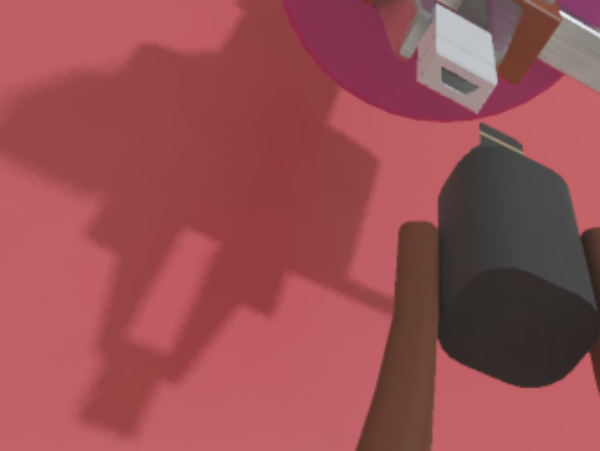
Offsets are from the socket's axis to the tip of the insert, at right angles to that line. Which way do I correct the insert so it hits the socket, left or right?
left
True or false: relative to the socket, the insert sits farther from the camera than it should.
False
